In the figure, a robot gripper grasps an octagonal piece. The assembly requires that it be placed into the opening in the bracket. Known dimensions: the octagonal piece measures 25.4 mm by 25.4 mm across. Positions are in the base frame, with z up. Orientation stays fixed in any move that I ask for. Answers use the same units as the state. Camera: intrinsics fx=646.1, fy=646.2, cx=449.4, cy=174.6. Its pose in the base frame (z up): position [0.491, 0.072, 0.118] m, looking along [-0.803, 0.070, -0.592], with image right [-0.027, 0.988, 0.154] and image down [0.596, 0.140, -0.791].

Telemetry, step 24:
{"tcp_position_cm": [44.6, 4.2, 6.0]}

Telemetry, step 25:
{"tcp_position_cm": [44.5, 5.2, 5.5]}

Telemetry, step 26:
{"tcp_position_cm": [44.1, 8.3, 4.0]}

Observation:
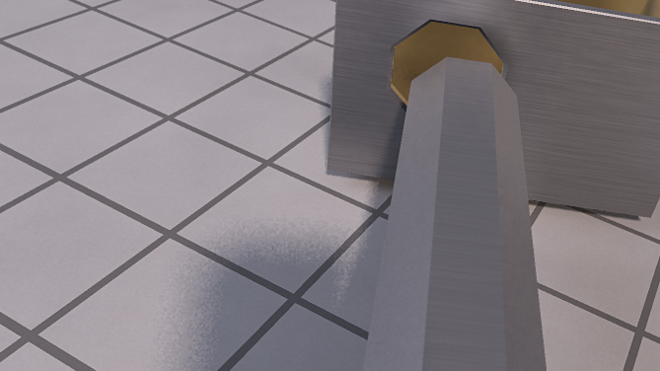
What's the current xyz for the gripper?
[44.1, 8.3, 4.0]
